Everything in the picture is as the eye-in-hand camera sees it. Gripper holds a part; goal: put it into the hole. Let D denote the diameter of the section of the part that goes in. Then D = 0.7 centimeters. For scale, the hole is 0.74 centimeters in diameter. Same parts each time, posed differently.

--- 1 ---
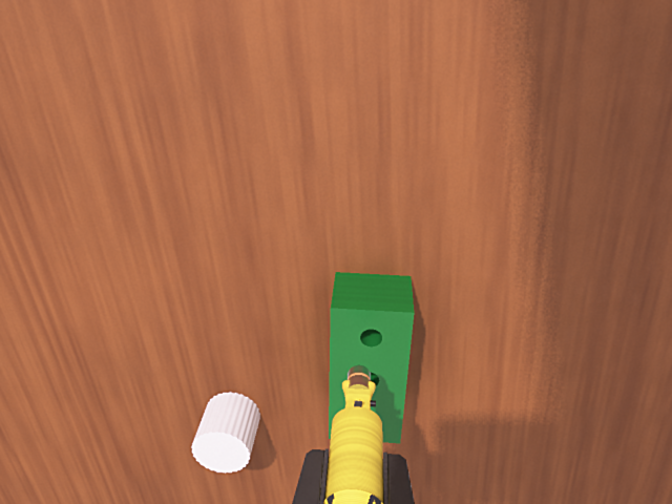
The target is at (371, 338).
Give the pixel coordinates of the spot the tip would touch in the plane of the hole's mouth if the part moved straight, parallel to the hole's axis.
(361, 337)

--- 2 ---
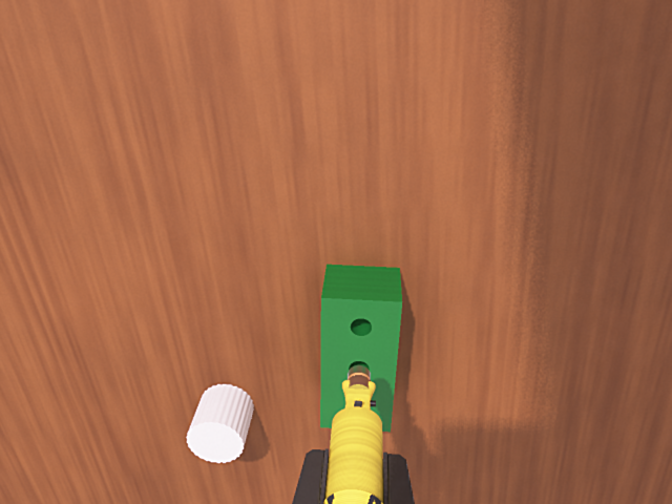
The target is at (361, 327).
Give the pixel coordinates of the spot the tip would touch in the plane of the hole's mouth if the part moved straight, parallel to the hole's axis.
(361, 327)

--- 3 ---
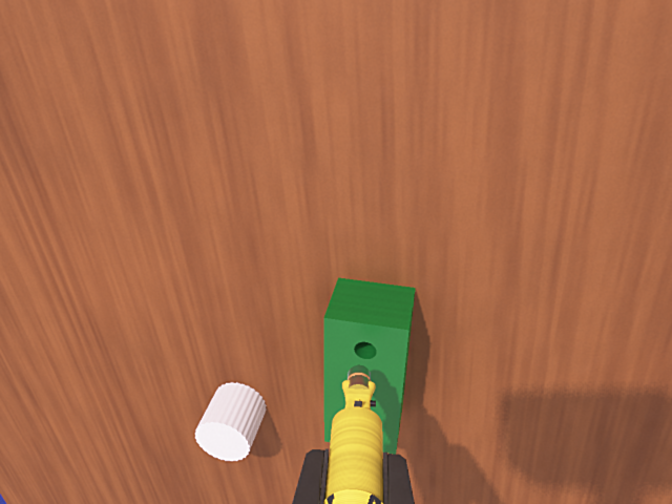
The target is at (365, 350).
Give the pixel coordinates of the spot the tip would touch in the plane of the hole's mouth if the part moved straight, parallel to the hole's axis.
(365, 347)

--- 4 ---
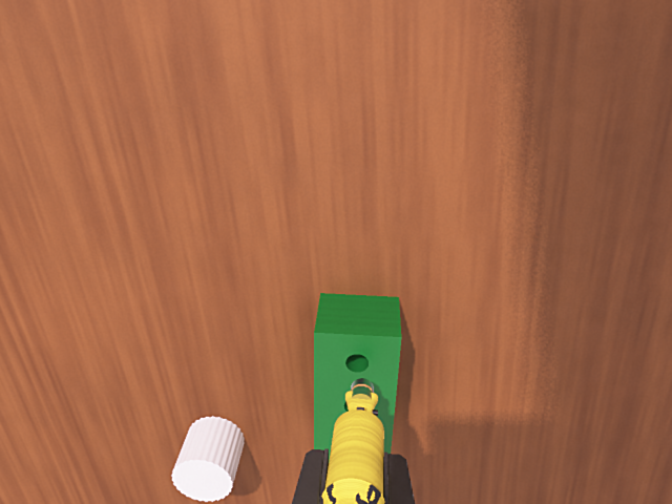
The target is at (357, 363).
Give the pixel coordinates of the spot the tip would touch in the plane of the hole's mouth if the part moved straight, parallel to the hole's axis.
(363, 371)

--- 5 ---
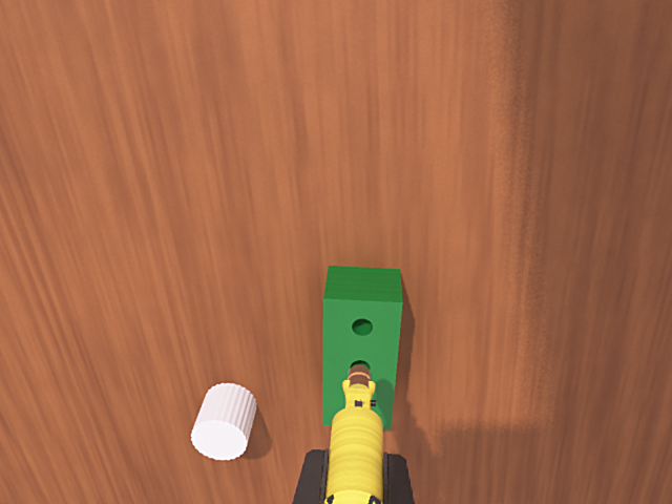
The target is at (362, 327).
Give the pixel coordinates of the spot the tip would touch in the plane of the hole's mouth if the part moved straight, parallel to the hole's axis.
(361, 320)

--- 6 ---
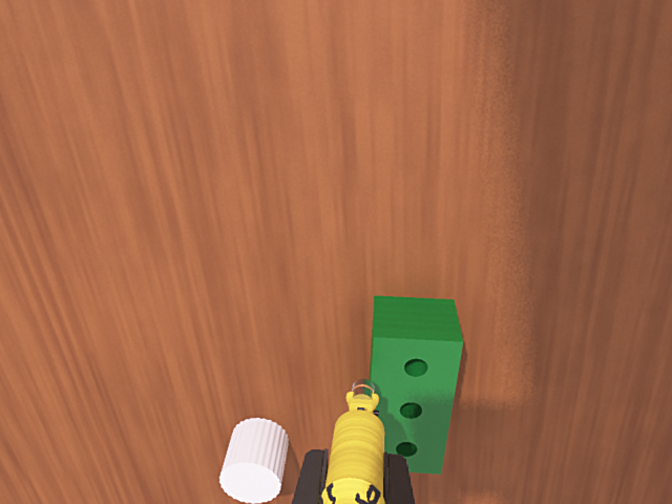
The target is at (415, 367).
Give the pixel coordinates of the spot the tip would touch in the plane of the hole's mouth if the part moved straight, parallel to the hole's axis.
(363, 374)

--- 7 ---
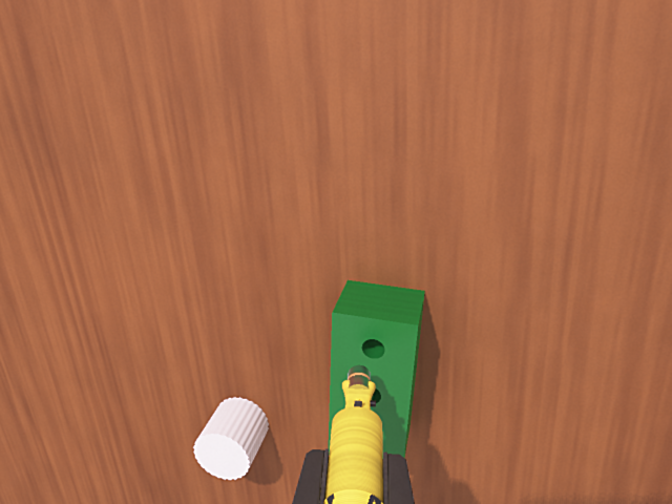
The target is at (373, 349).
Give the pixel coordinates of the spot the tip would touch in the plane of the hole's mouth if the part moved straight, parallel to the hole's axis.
(365, 354)

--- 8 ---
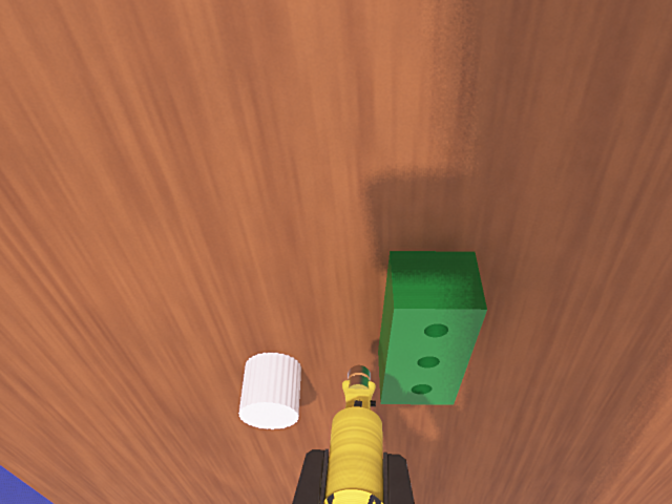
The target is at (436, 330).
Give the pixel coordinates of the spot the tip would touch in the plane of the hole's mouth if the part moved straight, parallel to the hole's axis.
(358, 345)
